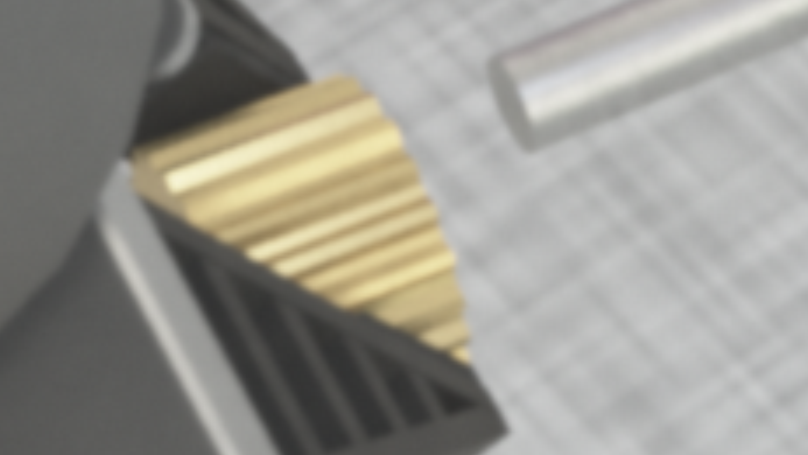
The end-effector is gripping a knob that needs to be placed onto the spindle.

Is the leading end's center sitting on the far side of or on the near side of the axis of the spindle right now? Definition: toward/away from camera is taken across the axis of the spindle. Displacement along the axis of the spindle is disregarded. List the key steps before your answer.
Leading end at (398, 228), spindle at (510, 105)
Gap along the axis ≈ 9.8 mm
Pushed straight on, it lands at (528, 173)
Its miss has a component of 9.9 px to the far side
Scale that way ≈ 3.72 px/mm
Offset = 9.9 / 3.72 = 2.7 mm
=> far side
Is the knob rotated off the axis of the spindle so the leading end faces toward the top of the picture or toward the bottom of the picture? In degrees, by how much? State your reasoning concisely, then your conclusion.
Leading end at (398, 228)
10 mm back along its center line: (262, 281)
If it were straight, that would be at (263, 285)
The difference has a component of 4.3 px toward the top of the picture
At about 15.09 px/mm, that's 4.3 / 15.09 = 0.3 mm
Its back end leans asin(0.3 / 10) = 2° that way, so its leading end points toward the bottom of the picture
=> down, 2°
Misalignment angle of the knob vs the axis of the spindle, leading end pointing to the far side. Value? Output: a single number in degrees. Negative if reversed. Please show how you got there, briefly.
If it were straight, the knob would be seen about 78° from end-on
It's seen about 76° from end-on
Its back end leans 78 - 76 = 2° to the near side, so its leading end points to the far side
=> 2
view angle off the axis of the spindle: 75°
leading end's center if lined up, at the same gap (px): (378, 160)
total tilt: 3°
